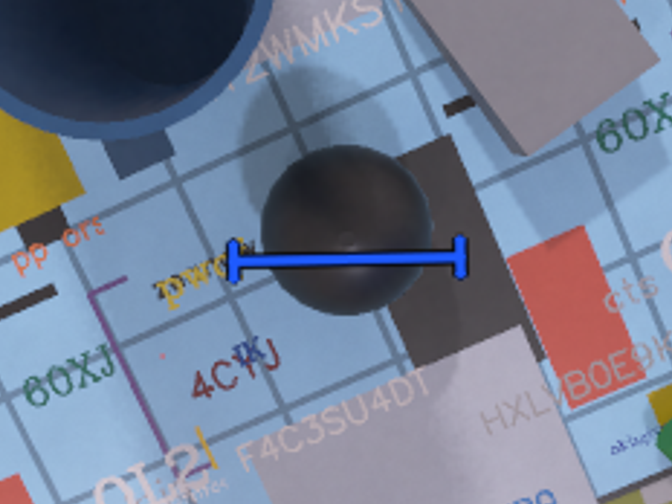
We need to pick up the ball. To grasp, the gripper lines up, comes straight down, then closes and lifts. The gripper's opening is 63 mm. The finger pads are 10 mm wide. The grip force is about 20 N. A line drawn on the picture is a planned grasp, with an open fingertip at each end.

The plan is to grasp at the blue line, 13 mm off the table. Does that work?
Yes.
